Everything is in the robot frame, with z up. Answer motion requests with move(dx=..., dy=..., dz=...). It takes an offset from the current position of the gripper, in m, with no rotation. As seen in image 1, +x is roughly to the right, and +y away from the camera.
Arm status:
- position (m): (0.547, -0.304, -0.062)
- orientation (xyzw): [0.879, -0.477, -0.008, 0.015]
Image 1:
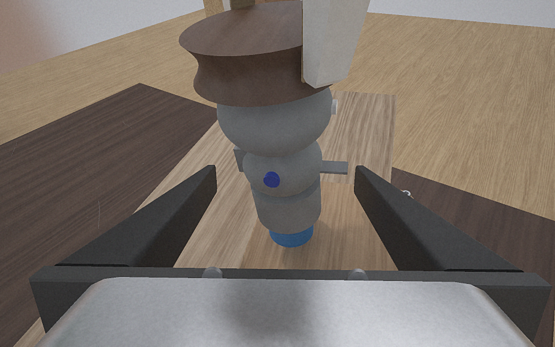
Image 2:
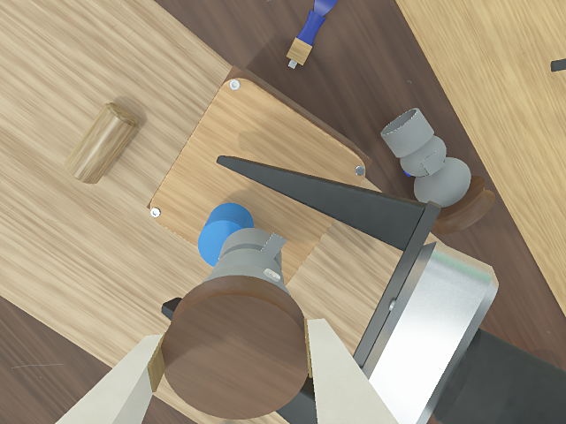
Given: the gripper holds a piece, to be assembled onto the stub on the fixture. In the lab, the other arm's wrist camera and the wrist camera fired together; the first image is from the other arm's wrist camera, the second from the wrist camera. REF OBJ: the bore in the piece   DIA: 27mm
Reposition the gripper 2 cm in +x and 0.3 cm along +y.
move(dx=0.020, dy=0.003, dz=0.000)
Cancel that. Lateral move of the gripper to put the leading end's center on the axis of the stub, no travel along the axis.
move(dx=-0.001, dy=0.014, dz=0.000)
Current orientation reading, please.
[0.879, -0.477, -0.008, 0.015]
